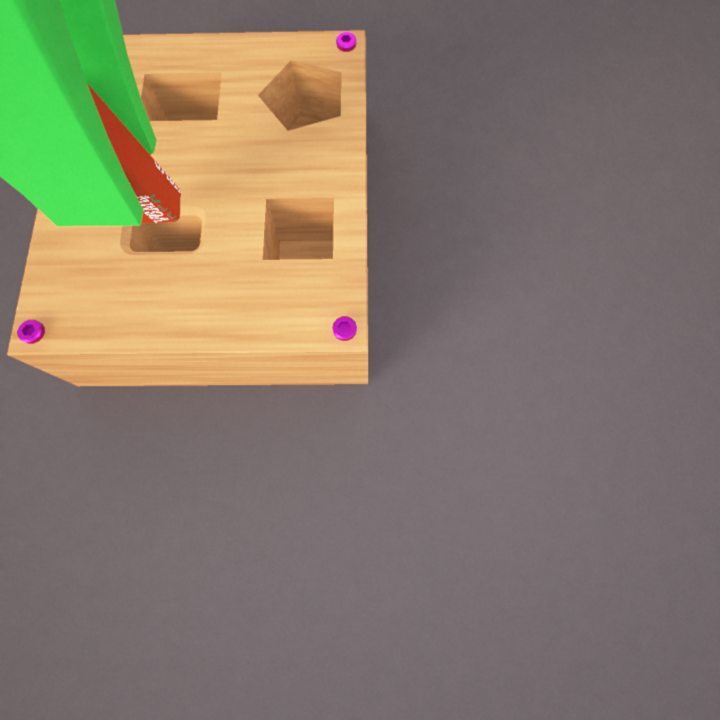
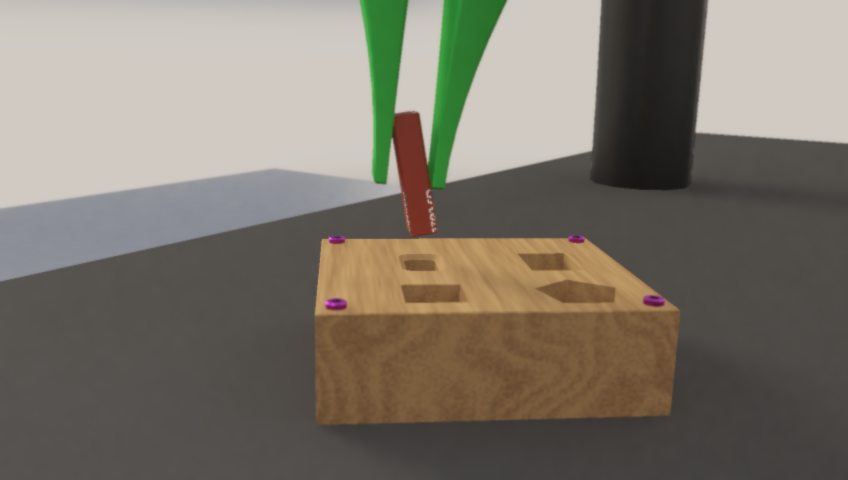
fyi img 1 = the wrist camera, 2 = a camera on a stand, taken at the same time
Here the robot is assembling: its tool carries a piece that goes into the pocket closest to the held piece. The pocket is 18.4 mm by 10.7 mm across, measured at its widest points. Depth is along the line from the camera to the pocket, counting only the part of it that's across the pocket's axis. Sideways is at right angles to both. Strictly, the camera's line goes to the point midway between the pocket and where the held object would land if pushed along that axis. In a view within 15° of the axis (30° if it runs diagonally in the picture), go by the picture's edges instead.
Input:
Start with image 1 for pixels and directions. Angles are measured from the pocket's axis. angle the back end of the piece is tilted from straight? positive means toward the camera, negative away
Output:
+7°

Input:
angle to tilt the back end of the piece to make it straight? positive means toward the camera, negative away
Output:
-7°

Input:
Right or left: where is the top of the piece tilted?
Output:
left

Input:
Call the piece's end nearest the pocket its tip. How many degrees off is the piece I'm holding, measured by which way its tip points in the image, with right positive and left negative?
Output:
7°

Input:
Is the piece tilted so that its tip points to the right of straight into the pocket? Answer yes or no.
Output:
yes
